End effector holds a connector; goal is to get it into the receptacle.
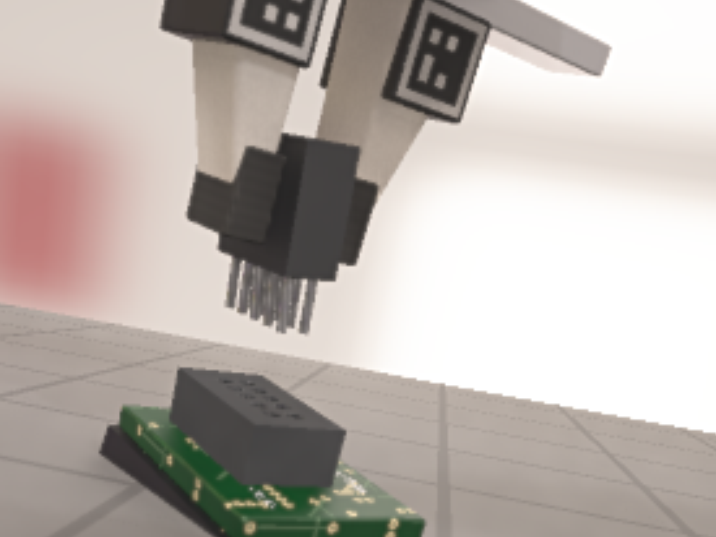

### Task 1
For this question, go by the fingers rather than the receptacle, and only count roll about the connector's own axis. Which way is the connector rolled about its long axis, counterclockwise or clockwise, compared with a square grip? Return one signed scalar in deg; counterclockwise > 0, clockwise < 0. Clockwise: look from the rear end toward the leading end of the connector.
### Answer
0
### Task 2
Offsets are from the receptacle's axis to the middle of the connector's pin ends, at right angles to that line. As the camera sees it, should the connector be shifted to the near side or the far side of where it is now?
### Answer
the near side
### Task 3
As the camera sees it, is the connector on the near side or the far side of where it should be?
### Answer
the far side
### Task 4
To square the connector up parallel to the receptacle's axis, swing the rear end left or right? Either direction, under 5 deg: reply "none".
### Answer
none
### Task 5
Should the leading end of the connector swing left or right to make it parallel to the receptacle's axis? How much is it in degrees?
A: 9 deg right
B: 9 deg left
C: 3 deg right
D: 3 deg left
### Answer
D
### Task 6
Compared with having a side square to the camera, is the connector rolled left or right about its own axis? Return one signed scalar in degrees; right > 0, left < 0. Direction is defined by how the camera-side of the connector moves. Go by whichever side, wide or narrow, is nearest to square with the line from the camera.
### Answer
32
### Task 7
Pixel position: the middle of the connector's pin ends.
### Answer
[265, 319]
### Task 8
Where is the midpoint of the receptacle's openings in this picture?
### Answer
[258, 397]
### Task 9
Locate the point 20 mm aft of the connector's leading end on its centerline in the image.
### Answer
[282, 212]
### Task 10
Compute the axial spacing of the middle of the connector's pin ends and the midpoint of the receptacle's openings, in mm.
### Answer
13.0
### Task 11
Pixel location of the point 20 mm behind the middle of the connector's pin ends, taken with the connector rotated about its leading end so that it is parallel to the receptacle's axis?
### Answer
[288, 213]
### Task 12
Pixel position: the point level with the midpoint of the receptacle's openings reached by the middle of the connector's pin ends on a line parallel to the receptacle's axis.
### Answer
[251, 383]
